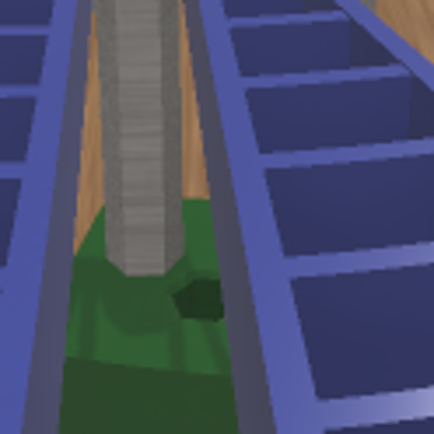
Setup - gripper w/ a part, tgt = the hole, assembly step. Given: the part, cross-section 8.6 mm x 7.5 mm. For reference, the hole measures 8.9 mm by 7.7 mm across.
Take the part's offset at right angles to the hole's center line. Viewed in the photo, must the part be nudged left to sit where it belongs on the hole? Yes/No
No

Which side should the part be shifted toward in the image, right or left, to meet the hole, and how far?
Right, 7 mm

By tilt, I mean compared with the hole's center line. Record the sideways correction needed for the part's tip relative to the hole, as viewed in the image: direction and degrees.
Right, 4°

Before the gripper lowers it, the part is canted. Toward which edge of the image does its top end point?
Right

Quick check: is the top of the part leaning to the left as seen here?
No.

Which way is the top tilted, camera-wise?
Away from the camera.

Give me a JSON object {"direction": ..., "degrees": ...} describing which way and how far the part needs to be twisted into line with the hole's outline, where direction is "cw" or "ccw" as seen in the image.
{"direction": "cw", "degrees": 17}

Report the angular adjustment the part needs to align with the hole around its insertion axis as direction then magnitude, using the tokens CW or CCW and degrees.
CW 17

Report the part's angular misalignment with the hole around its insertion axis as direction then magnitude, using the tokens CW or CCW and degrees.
CCW 17

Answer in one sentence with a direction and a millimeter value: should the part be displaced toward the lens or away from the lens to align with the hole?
It should be displaced 3 mm away from the lens.

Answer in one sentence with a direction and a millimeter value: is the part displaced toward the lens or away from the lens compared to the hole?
It is displaced 3 mm toward the lens.

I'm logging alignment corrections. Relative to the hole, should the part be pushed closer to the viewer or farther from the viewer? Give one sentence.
It should be pushed farther from the viewer.
